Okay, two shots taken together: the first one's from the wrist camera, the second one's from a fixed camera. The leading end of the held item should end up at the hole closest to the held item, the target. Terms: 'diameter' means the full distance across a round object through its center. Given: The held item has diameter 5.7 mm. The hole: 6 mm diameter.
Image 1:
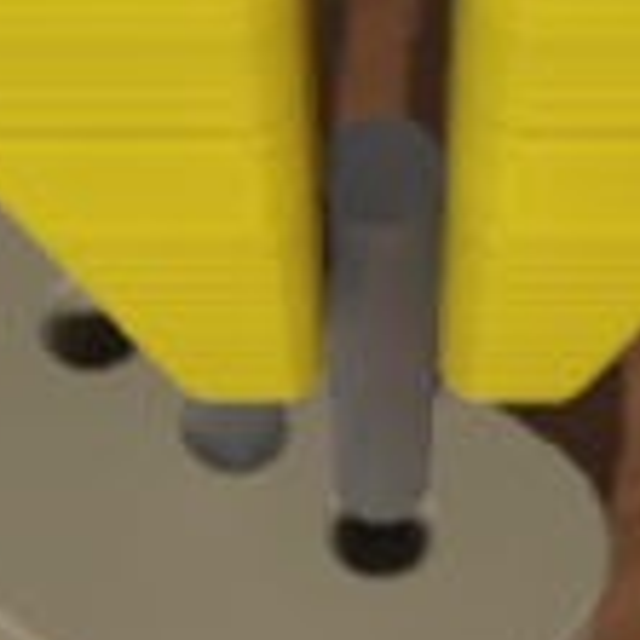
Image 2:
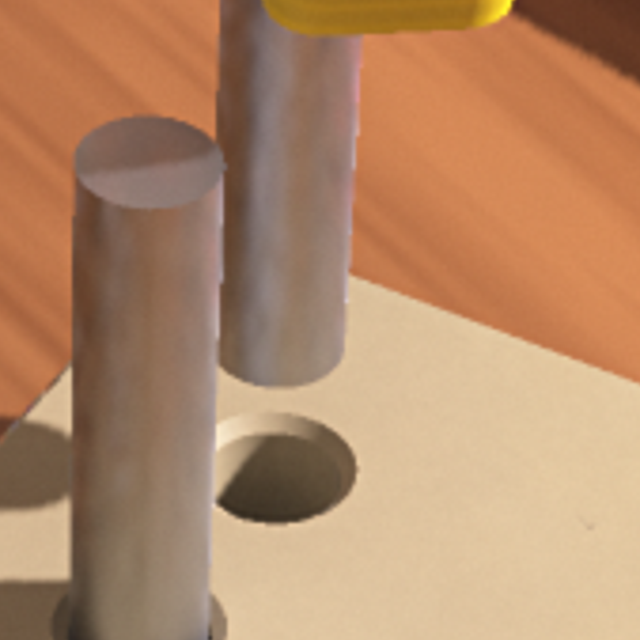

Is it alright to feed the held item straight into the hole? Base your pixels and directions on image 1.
Yes. It's lined up and straight, so slide it straight in.
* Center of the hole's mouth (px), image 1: (381,525)
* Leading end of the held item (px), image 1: (382,477)
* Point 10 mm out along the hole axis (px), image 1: (381,456)
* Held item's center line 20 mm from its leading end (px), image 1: (382,315)
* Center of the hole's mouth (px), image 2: (272,467)
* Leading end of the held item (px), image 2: (276,344)
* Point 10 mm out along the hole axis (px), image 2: (280,290)
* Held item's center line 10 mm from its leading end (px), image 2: (285,159)
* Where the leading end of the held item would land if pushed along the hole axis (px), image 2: (271,466)
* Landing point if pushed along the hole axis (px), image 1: (382,524)

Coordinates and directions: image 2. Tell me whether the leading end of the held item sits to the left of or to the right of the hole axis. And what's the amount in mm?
0 mm
